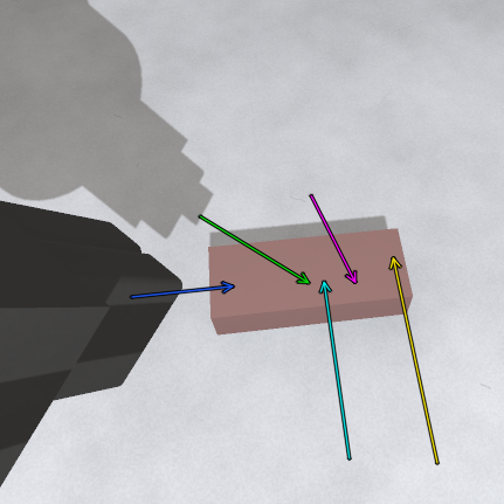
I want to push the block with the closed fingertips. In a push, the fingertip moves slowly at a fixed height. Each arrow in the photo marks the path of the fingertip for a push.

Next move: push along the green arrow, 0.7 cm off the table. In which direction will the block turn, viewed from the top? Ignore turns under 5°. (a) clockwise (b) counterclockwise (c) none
b
